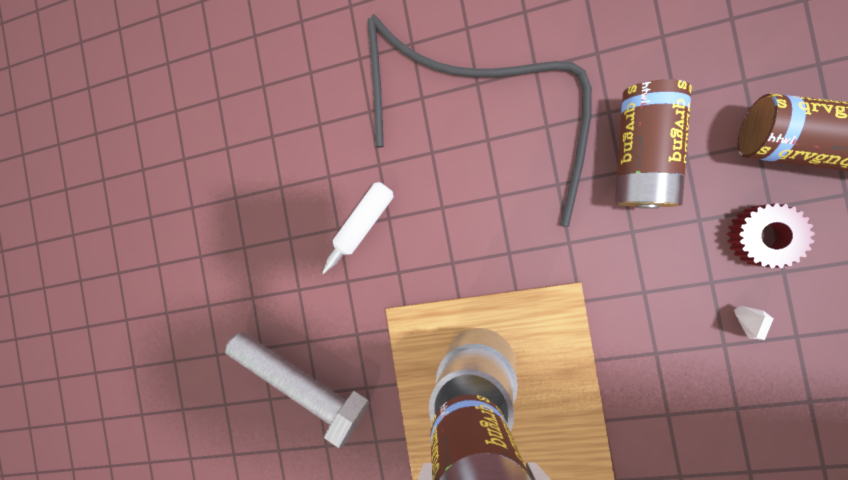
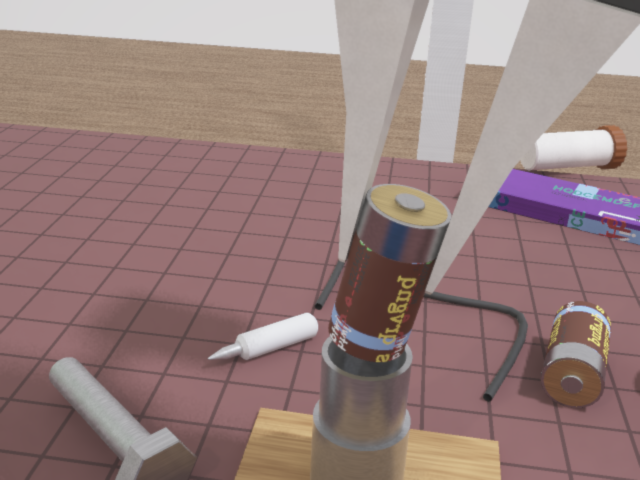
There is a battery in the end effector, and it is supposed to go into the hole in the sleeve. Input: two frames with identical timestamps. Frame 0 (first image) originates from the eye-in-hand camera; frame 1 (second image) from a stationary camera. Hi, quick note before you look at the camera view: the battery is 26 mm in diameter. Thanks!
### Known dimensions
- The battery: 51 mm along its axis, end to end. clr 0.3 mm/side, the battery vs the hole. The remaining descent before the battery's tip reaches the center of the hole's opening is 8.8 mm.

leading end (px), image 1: (469, 432)
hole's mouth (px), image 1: (470, 411)
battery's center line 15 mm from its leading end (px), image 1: (474, 456)
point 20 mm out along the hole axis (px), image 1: (465, 438)
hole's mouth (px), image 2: (367, 352)
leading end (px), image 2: (366, 336)
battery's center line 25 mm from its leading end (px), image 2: (386, 273)
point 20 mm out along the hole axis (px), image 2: (371, 302)
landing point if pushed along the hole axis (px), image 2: (364, 358)
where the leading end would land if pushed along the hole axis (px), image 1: (471, 420)
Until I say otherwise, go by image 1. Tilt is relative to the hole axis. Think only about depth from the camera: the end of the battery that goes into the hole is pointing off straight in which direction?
Away from the camera
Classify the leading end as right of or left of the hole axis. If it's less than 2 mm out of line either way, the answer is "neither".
neither
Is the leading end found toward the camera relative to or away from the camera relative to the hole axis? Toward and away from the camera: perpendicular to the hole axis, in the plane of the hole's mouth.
away
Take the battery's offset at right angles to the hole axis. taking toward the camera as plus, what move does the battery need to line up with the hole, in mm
+3.3 mm
